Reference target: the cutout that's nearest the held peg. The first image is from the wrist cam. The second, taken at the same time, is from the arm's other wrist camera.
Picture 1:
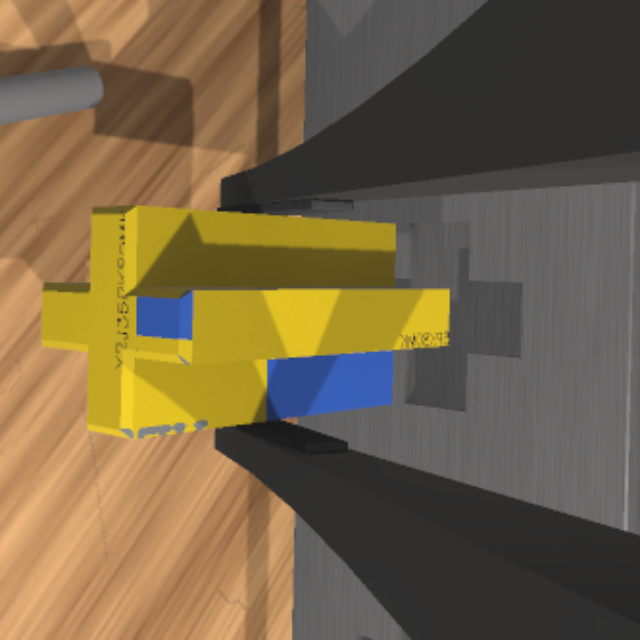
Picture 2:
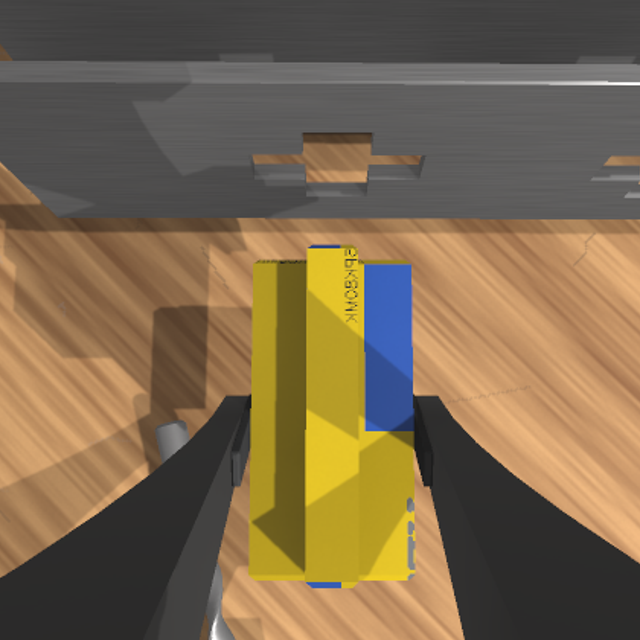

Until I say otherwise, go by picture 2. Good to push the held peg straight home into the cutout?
Yes. It's lined up and straight, so guide it straight in.
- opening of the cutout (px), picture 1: [436, 315]
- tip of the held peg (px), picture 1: [375, 312]
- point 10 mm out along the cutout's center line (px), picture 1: [407, 316]
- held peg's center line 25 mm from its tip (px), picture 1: [287, 315]
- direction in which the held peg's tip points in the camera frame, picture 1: [0.71, 0.02, 0.71]
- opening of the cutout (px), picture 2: [336, 167]
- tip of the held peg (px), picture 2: [332, 264]
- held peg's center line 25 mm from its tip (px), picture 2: [332, 383]
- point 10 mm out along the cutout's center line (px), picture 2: [336, 213]
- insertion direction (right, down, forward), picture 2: [0.00, -0.99, 0.14]
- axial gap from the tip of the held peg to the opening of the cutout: 21.4 mm
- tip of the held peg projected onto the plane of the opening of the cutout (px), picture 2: [332, 166]
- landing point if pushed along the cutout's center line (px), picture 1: [439, 310]
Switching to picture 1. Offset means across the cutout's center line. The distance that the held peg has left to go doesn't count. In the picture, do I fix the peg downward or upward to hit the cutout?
Fix it downward in the picture.
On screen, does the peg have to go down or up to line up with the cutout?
Down
